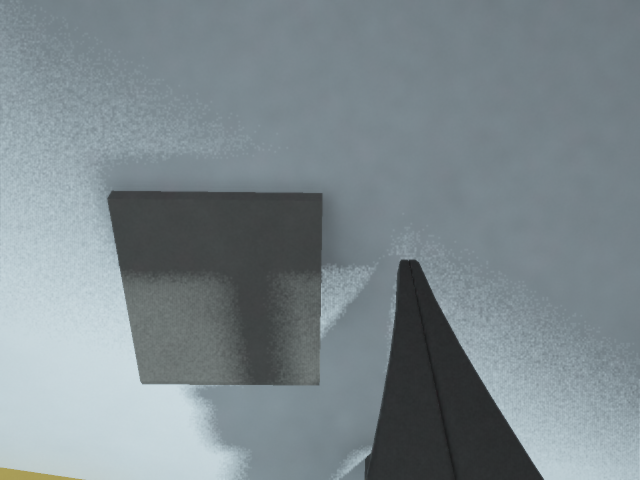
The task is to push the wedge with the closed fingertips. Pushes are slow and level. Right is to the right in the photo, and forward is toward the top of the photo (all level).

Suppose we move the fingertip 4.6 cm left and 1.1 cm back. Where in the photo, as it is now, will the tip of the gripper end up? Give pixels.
(231, 290)

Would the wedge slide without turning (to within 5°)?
No.

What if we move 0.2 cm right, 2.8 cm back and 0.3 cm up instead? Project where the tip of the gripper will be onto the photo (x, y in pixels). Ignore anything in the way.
(402, 335)
